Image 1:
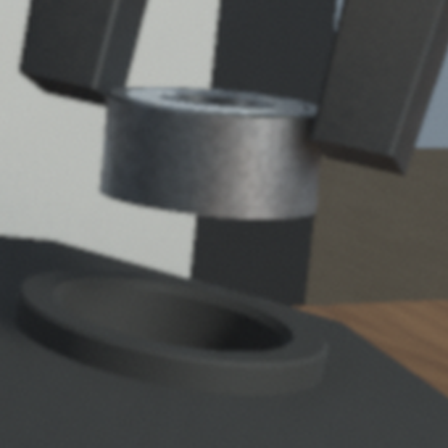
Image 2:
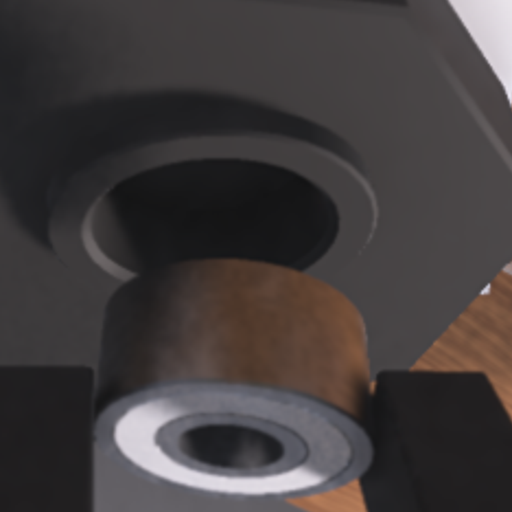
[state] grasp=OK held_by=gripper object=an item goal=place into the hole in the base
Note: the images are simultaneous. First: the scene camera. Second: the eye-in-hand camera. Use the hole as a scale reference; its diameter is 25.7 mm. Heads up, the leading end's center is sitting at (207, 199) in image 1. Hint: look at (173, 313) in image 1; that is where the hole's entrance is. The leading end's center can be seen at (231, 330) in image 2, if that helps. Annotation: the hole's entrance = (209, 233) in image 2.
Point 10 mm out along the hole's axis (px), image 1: (189, 226)
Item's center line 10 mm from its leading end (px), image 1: (215, 111)
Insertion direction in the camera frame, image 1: [-0.18, 0.98, 0.00]
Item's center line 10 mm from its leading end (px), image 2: (230, 433)
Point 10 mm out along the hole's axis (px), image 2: (217, 320)
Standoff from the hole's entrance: 12.7 mm
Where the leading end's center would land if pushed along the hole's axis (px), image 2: (220, 216)
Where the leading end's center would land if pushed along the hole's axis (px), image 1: (187, 309)

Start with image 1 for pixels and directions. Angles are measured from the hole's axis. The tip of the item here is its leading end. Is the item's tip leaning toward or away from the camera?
It's leaning toward the camera.

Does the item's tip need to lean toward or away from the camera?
It needs to lean away from the camera.

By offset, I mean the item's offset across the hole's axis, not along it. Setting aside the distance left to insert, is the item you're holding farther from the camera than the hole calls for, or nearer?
Farther

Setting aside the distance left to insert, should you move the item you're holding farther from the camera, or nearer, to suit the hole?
Nearer
